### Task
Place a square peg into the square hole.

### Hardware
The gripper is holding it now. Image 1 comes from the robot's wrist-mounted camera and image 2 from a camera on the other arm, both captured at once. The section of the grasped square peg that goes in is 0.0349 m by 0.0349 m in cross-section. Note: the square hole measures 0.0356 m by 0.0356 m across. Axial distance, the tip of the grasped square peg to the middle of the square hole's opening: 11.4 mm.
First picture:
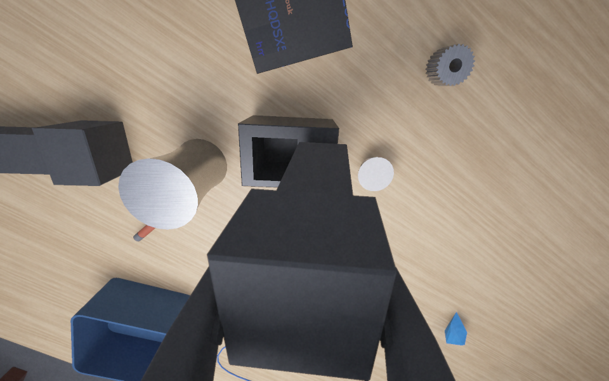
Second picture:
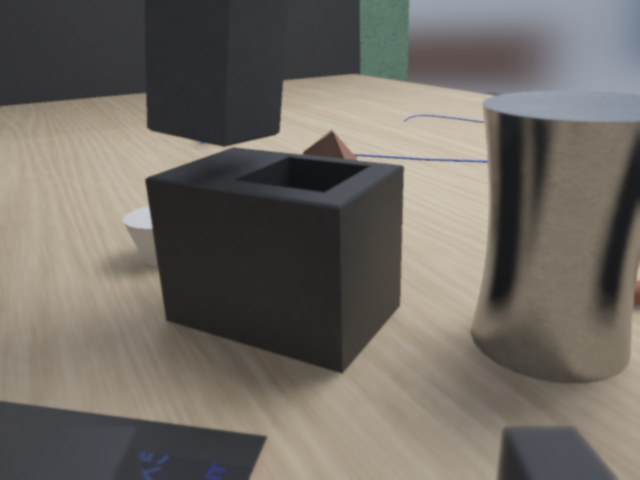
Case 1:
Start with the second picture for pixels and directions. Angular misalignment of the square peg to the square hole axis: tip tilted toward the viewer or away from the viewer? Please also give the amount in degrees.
0.4 degrees toward
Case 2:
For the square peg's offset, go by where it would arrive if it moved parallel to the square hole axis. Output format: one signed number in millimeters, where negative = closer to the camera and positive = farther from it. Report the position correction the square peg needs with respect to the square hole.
-20.8
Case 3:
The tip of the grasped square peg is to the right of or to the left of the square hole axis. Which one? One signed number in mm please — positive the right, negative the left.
-31.1
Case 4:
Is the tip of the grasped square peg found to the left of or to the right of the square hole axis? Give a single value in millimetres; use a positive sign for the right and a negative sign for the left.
-31.1
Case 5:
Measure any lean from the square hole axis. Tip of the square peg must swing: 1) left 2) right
2
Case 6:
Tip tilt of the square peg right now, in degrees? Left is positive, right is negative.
+7.0°
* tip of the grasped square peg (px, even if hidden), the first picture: (321, 164)
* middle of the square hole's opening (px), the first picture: (274, 160)
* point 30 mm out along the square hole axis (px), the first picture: (269, 171)
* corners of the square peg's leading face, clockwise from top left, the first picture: (301, 143), (345, 145), (341, 185), (300, 182)
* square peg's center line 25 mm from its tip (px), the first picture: (319, 177)
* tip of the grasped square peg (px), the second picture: (215, 133)
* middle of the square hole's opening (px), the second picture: (304, 172)
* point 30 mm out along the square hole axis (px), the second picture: (300, 85)
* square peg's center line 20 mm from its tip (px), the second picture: (217, 78)
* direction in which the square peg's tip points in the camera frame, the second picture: [-0.09, 0.93, 0.36]
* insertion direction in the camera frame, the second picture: [0.03, 0.93, 0.38]
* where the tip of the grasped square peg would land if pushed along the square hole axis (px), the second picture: (218, 163)
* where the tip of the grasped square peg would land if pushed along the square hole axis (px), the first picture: (321, 160)
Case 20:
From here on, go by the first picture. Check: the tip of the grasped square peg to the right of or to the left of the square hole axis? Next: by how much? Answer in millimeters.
37.0 mm right
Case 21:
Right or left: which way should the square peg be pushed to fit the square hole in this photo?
It should be pushed to the left.
